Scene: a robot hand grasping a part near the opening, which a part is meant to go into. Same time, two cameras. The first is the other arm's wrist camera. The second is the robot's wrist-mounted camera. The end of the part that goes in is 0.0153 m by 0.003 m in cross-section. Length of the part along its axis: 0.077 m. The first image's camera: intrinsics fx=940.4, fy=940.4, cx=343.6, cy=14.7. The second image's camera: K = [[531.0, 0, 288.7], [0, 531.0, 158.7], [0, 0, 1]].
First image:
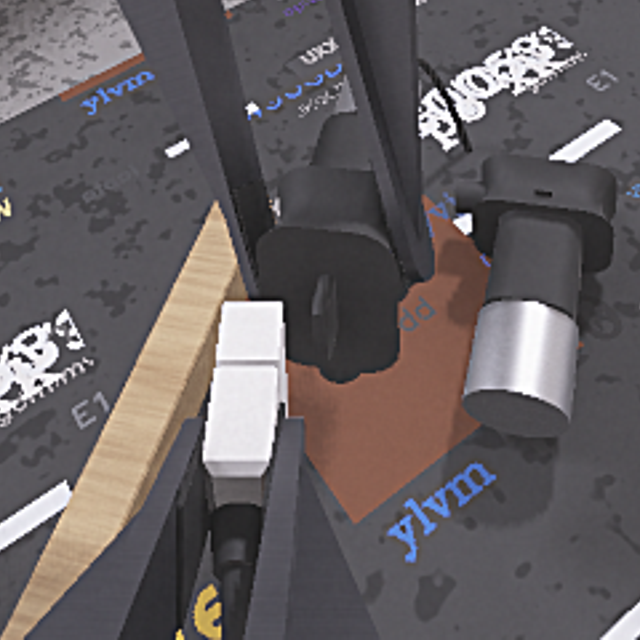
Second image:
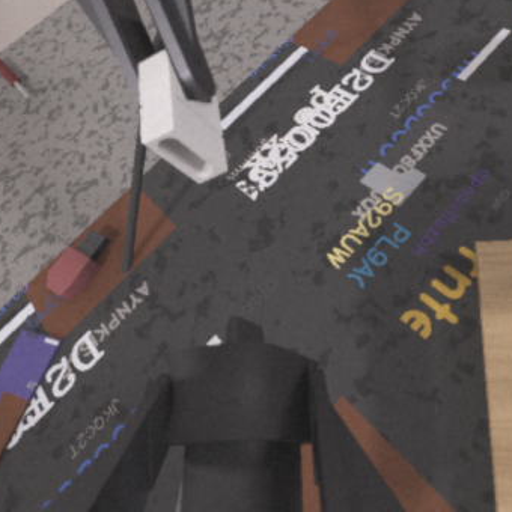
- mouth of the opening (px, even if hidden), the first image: (256, 350)
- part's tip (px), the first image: (319, 339)
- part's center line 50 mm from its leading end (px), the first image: (365, 160)
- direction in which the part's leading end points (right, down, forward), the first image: [-0.18, 0.52, -0.84]
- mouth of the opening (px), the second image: (187, 158)
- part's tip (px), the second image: (246, 322)
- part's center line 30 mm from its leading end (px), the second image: (244, 470)
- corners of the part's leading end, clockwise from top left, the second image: (228, 317), (238, 315), (263, 327), (253, 328)
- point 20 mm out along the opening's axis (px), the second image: (195, 242)
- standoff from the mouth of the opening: 0.0267 m
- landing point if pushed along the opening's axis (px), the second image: (232, 223)
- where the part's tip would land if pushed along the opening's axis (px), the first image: (316, 479)
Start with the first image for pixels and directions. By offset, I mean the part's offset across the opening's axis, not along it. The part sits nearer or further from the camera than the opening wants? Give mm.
Further, 30.3 mm.
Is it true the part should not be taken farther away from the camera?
Yes
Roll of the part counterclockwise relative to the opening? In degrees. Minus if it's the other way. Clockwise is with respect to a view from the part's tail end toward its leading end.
-3
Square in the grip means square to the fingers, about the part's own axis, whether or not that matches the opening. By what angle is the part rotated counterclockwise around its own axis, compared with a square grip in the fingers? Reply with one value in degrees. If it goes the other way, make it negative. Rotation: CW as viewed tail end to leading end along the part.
+23
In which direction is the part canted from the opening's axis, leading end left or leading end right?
left
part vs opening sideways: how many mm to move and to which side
9.8 mm, left
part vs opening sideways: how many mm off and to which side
9.8 mm, right
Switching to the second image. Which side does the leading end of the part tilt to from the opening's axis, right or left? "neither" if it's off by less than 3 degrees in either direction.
right
